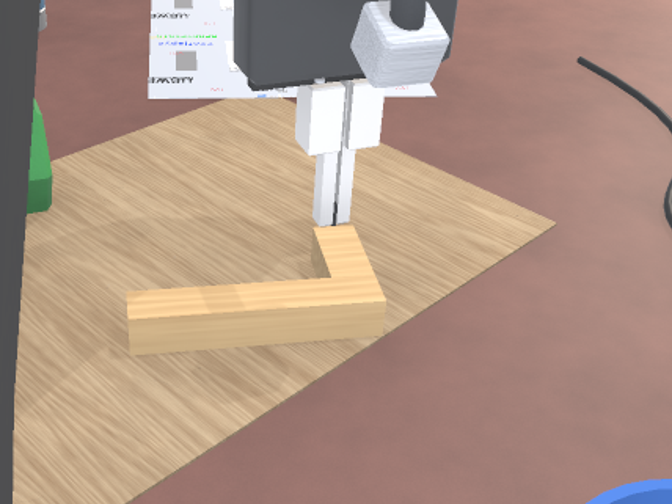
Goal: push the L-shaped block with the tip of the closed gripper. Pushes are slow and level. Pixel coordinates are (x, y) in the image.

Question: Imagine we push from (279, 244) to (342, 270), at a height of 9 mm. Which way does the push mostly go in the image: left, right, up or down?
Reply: right

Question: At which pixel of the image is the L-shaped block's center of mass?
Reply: (280, 300)

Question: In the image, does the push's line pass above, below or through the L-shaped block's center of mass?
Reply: Above it

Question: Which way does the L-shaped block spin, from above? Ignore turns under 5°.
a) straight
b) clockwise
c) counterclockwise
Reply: b
